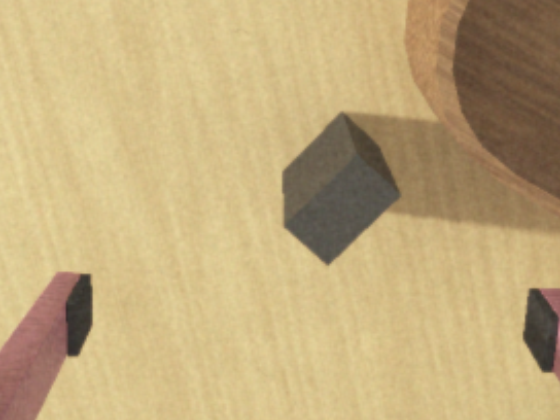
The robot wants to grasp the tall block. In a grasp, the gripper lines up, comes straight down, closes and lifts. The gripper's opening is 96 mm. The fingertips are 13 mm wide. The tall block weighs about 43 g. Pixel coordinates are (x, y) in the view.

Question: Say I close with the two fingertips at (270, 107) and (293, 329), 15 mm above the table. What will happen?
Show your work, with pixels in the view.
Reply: Way in: clear.
The fingers overlap it by 49 mm from their tips.
They only catch its edge, so the first finger pushes it aside.
Answer: A finger catches its edge, and pushes it aside.
